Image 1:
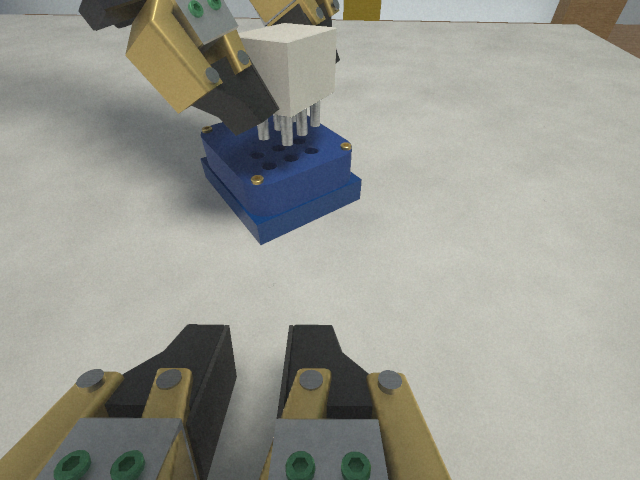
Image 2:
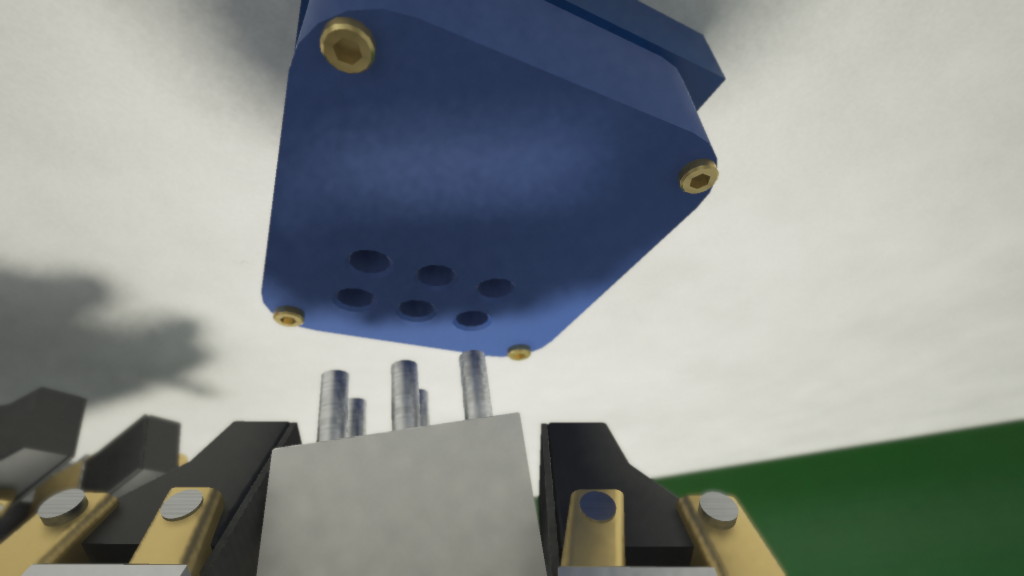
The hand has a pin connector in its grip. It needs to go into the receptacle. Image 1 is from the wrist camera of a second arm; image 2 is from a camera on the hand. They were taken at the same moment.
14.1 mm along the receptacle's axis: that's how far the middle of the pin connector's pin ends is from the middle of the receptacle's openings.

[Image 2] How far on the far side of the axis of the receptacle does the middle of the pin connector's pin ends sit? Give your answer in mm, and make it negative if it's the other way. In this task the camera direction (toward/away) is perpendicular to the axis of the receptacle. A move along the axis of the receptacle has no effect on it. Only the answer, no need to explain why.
7
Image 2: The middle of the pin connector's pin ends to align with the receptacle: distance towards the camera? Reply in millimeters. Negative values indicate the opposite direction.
7
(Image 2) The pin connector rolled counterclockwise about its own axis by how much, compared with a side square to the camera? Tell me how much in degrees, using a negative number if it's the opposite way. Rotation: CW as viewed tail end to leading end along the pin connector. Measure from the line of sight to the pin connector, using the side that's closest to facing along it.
9.5
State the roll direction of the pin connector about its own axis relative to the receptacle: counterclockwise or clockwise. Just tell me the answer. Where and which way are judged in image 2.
Counterclockwise
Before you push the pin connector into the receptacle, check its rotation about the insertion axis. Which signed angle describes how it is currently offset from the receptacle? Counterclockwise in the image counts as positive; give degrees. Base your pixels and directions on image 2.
+26.7°
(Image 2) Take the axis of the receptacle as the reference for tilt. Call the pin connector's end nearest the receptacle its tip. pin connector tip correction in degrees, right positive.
4.1
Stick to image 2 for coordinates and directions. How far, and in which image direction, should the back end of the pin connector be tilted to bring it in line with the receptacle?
4.1° to the left
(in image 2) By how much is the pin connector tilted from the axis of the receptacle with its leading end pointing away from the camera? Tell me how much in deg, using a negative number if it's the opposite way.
2.1
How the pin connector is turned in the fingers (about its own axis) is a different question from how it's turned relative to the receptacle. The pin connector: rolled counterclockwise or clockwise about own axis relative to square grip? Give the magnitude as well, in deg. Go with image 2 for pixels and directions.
Counterclockwise, 1.0 deg
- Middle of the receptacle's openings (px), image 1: (284, 152)
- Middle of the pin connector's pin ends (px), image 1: (290, 131)
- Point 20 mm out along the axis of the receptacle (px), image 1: (280, 112)
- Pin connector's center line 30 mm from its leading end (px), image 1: (286, 56)
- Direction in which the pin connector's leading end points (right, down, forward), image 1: [-0.01, 0.76, 0.65]
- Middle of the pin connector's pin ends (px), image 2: (410, 380)
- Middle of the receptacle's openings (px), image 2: (425, 295)
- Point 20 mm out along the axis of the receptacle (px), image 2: (422, 394)
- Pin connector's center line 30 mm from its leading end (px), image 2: (416, 559)
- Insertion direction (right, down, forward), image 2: [-0.07, -0.83, 0.55]
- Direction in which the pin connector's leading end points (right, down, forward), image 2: [-0.15, -0.81, 0.57]
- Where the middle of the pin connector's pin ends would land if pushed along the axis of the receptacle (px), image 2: (413, 315)
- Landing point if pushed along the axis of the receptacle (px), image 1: (292, 158)
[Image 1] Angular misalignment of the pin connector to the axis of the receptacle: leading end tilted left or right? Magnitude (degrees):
Left, 1.5 deg
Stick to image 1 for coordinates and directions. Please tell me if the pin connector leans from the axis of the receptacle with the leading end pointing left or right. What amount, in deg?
Left, 1.5 deg
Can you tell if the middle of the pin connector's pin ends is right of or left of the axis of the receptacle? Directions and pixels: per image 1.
Right
